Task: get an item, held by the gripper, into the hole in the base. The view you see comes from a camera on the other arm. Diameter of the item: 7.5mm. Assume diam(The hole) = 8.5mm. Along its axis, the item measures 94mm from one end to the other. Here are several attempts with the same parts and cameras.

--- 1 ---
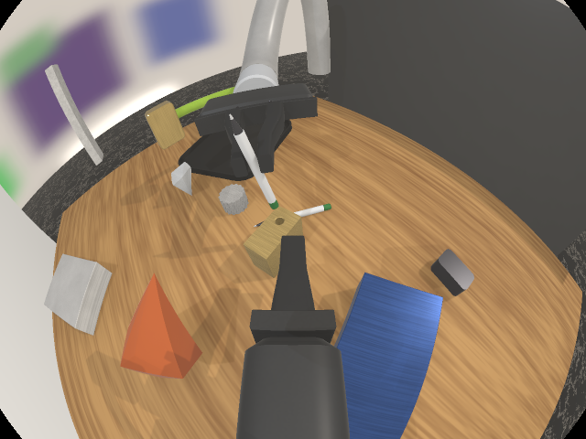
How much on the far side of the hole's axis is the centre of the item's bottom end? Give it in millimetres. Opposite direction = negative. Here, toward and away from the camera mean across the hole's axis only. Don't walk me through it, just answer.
5.4
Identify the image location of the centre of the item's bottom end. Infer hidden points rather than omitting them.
[275, 206]

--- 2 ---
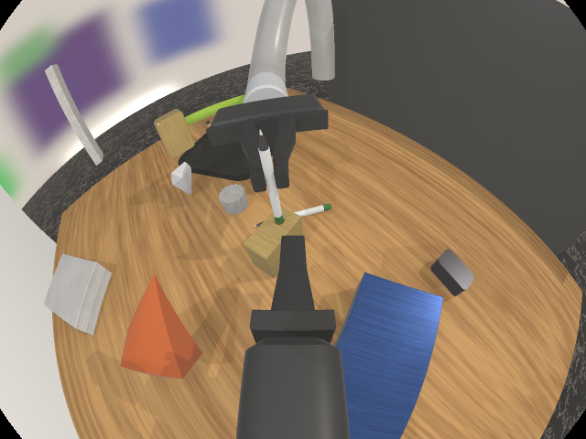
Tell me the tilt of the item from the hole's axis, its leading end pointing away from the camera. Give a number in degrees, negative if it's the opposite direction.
0
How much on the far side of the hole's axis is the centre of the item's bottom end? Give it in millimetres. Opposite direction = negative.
0.0
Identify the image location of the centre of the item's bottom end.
[279, 220]

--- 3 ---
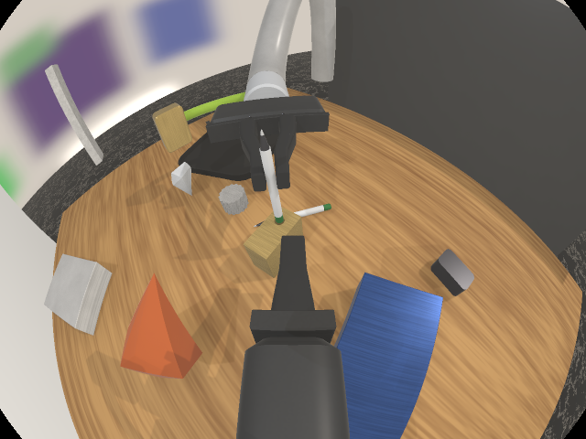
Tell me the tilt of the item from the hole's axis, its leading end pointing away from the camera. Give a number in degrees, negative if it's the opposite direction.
0
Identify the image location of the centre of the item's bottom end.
[279, 220]

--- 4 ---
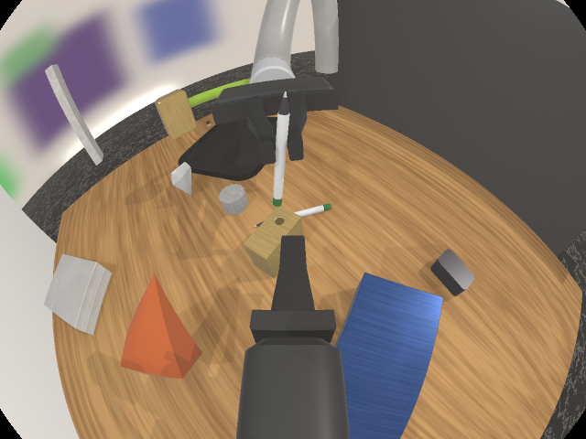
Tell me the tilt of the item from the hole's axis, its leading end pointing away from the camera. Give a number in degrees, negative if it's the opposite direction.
-3
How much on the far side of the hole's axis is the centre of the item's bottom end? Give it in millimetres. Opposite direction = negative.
-1.1
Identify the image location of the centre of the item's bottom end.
[277, 204]

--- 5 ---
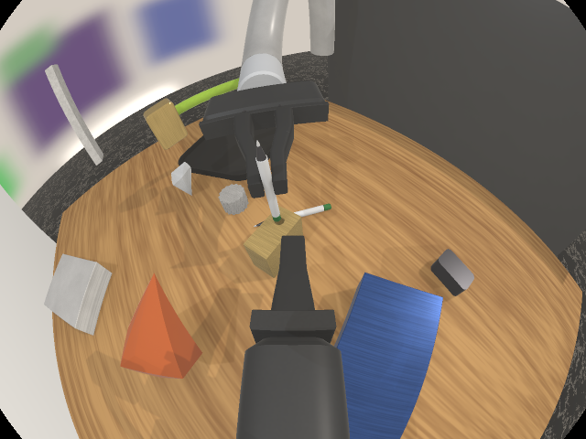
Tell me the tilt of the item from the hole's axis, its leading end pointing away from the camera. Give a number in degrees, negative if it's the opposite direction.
9
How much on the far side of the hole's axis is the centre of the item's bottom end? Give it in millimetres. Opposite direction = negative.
1.9
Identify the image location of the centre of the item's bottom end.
[277, 218]
